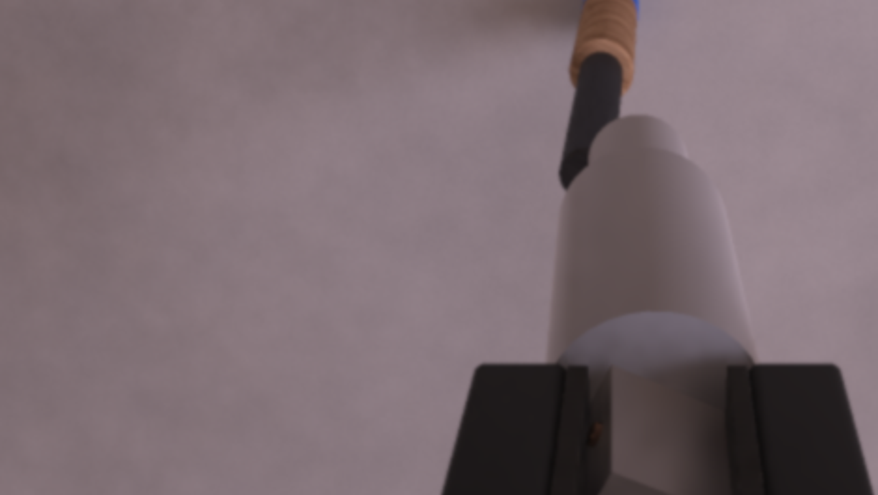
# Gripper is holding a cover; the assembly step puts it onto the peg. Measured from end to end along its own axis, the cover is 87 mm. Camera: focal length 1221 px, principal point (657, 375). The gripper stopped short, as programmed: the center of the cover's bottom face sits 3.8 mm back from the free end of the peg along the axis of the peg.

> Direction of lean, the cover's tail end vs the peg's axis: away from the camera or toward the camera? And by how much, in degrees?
0 deg

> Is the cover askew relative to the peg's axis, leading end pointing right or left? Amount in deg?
2 deg left

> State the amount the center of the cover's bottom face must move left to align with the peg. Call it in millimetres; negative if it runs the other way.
7.4

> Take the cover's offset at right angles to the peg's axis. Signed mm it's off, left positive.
-7.4 mm

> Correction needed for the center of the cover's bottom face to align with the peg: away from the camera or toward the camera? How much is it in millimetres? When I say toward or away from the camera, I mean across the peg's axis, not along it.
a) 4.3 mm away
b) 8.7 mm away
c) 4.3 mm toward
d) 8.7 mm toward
a

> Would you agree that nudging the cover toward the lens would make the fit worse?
Yes
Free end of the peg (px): (586, 175)
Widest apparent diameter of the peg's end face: 49 px
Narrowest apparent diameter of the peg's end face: 46 px
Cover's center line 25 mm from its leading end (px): (642, 229)
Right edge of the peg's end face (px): (610, 178)
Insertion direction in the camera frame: [0.00, -0.49, 0.87]
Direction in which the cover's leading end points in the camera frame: [-0.04, -0.50, 0.87]
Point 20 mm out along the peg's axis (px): (578, 227)
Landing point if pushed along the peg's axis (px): (638, 153)
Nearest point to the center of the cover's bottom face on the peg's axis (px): (585, 184)
